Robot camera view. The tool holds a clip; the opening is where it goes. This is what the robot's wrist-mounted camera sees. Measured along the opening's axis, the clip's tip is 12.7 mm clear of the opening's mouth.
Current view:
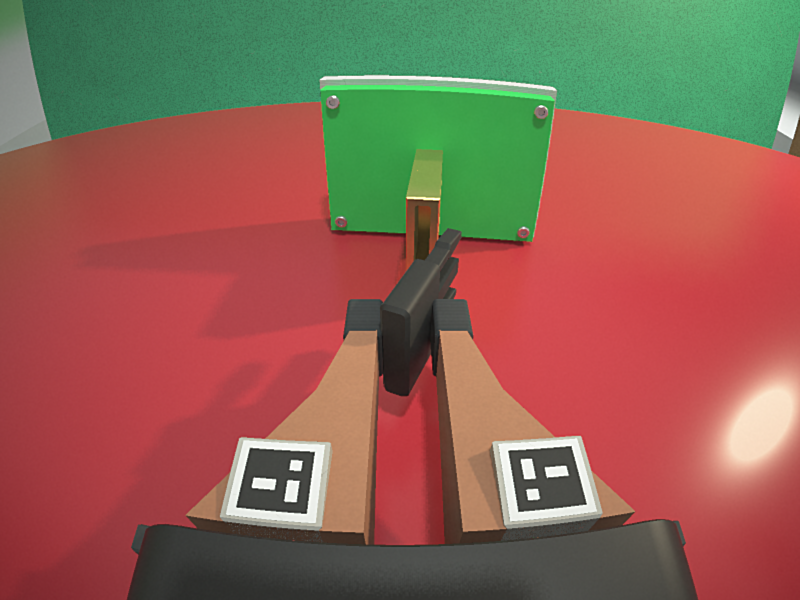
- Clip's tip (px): (451, 263)
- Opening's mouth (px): (421, 242)
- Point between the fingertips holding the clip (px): (407, 320)
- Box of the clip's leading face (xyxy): [442, 227, 461, 295]
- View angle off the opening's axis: 32°
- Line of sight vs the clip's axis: 37°
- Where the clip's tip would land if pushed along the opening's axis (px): (452, 243)
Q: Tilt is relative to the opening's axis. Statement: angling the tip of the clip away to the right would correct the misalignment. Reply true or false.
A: false
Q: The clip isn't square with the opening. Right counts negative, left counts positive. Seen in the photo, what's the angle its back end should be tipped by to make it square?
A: -18°
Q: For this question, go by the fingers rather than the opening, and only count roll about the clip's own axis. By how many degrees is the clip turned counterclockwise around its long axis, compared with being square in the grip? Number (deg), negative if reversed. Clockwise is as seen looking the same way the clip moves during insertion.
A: 0
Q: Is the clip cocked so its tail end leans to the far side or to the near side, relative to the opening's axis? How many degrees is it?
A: 1° to the far side
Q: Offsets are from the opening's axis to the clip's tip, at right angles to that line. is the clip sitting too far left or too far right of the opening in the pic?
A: too far right
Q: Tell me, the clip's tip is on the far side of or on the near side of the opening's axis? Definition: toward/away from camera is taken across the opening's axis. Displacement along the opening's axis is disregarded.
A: Near side
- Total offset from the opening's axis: 11 mm
